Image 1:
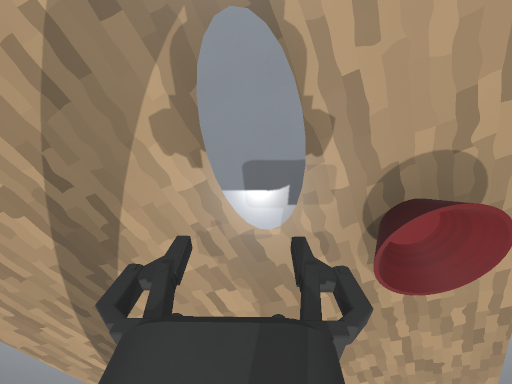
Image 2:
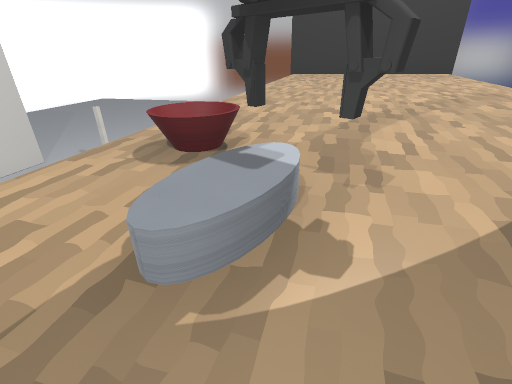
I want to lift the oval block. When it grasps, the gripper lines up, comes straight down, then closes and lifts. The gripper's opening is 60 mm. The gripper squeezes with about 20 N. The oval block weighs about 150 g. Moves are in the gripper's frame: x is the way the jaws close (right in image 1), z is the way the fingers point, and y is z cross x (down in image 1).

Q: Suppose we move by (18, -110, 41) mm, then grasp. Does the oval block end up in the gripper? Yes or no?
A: No
